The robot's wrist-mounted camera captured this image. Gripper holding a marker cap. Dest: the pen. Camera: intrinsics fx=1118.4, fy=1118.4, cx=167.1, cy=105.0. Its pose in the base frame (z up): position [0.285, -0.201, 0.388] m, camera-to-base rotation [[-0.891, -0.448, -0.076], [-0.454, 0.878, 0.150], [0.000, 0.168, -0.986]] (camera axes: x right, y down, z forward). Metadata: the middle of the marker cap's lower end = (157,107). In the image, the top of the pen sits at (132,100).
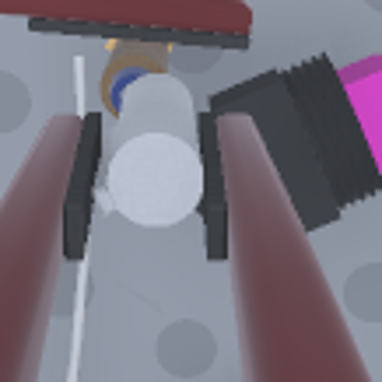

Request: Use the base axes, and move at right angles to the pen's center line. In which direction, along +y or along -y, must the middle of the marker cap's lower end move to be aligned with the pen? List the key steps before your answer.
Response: Move right ≈ -4.7 mm, along [-0.89, -0.45, 0.00]
Move down in the image ≈ 0.6 mm, along [-0.45, 0.89, 0.00]
y: -4.7 × -0.45 + 0.6 × 0.89 = 2.6 mm
Answer: +y
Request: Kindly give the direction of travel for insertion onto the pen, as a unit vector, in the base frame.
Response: [0.00, 0.00, -1.00]
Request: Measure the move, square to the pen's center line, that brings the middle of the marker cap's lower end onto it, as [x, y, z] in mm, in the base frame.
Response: [3.9, 2.7, 0.0]
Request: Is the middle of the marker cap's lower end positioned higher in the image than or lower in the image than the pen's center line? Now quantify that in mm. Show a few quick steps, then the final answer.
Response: Leading end at (157,107), pen at (132,100)
Gap along the axis ≈ 11.1 mm
Pushed straight on, it lands at (157,97)
Its miss has a component of 3.5 px up in the image
Scale that way ≈ 5.39 px/mm
Offset = 3.5 / 5.39 = 0.6 mm
Answer: Higher, 0.6 mm
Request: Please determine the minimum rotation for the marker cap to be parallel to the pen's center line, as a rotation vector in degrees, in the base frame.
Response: [0, 1, 0]
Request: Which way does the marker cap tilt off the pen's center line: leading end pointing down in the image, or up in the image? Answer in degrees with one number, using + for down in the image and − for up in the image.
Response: 0
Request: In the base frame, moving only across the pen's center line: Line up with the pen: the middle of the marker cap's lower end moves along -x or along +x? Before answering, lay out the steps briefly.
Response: Move right ≈ -4.7 mm, along [-0.89, -0.45, 0.00]
Move down in the image ≈ 0.6 mm, along [-0.45, 0.89, 0.00]
x: -4.7 × -0.89 + 0.6 × -0.45 = 3.9 mm
Answer: +x
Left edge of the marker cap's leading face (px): (121,107)
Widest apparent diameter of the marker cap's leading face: 71 px
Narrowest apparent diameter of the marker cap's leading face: 69 px
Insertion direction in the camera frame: [0.00, -0.17, 0.99]
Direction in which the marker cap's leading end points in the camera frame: [-0.01, -0.18, 0.98]
